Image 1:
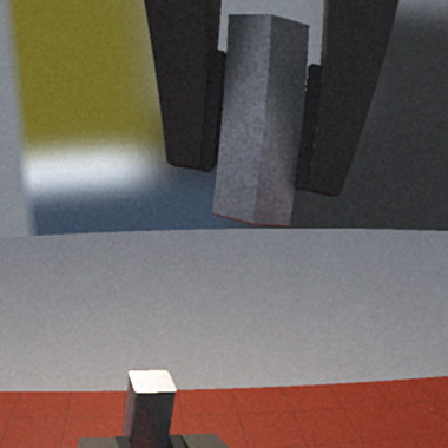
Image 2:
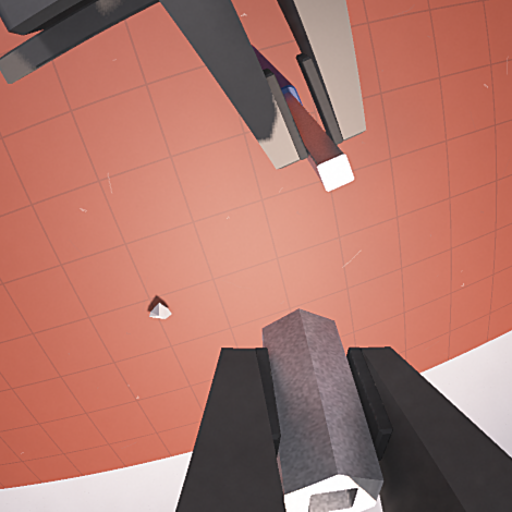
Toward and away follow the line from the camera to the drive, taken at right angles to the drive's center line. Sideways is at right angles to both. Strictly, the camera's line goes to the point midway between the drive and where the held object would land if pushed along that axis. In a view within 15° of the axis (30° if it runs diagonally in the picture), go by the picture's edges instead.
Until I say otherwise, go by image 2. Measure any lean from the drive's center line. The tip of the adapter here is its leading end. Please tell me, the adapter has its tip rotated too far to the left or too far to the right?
Too far to the right.
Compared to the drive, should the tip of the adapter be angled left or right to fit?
Left.
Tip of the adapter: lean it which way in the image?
Left
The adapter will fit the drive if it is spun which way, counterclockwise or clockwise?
counterclockwise
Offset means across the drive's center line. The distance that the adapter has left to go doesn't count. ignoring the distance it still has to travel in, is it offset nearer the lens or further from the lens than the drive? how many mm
further from the lens, 16.8 mm
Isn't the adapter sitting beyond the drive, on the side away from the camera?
Yes
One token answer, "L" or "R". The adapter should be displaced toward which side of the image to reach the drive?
R
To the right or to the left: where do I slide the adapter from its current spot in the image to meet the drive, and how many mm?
To the right, 20.2 mm
